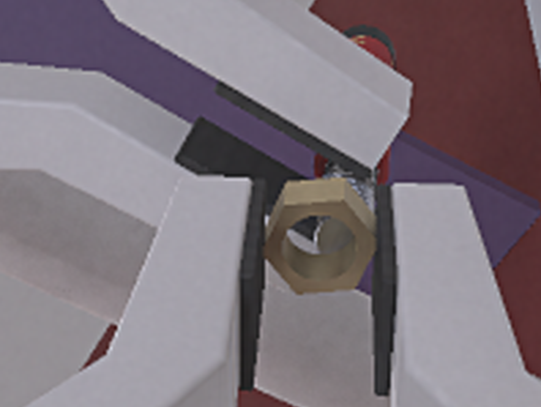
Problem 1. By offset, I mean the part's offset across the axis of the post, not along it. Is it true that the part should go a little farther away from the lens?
Yes
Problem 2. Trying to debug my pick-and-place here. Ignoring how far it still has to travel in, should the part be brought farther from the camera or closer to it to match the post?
Farther
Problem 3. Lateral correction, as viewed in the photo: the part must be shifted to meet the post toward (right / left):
Right
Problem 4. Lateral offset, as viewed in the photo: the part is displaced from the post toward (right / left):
Left
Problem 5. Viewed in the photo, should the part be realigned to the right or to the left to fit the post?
Right
